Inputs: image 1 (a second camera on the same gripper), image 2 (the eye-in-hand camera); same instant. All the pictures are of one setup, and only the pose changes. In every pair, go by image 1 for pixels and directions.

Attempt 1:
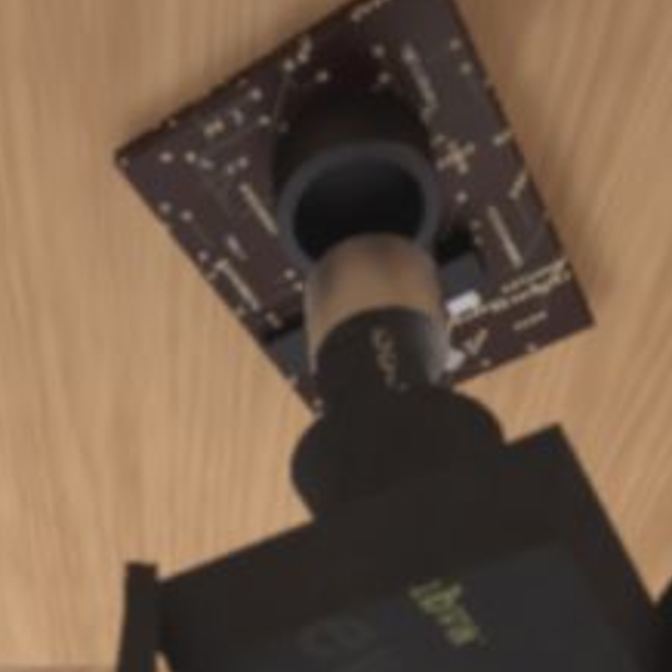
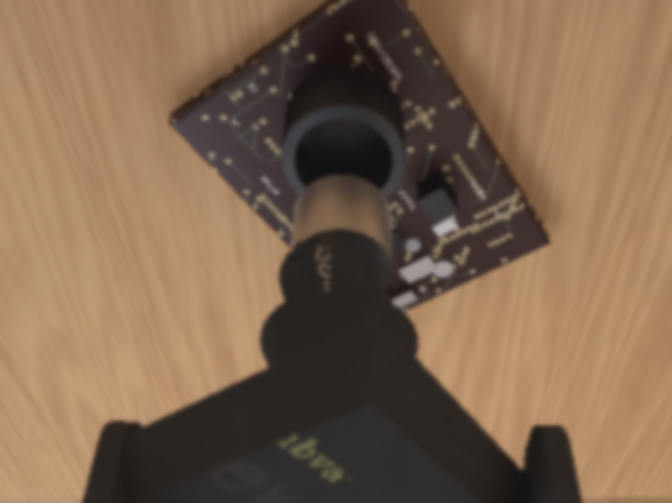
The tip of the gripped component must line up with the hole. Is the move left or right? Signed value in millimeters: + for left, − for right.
0.0

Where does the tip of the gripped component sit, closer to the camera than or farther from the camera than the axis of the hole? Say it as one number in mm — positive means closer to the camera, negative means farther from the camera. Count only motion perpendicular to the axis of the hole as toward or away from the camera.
0.0

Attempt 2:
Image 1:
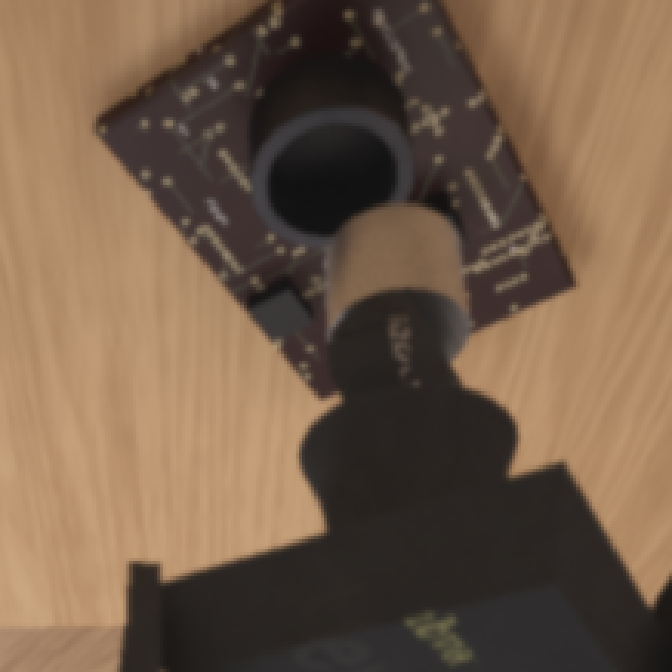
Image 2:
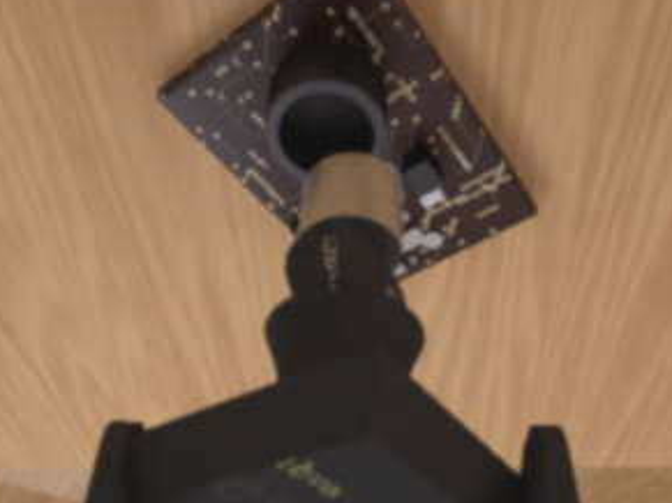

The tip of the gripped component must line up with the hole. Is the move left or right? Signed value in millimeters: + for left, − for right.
+7.9

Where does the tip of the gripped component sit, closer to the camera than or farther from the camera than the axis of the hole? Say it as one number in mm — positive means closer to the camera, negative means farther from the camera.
+3.9

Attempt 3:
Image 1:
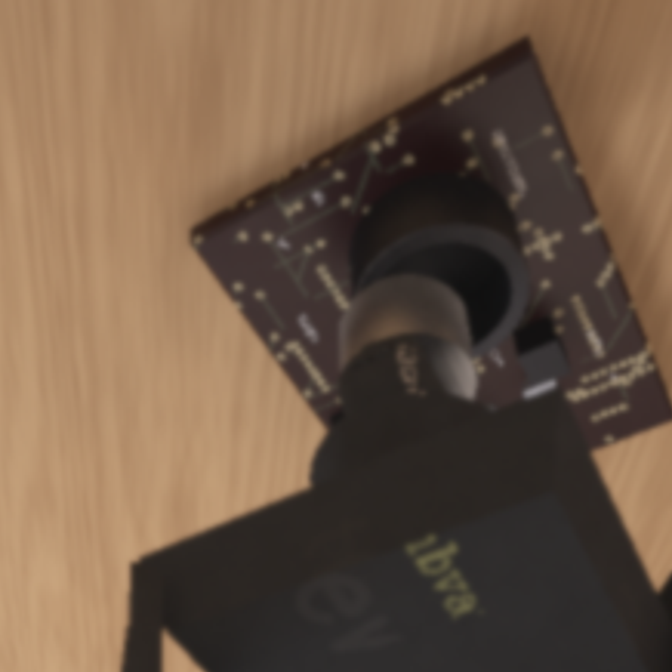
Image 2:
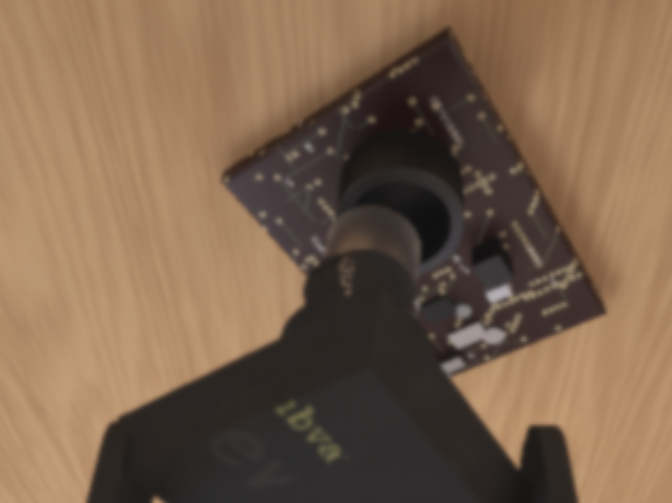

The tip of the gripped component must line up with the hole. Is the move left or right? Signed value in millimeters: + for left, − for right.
-6.7

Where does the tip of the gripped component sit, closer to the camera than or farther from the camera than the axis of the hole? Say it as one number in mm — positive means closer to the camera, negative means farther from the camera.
-2.4
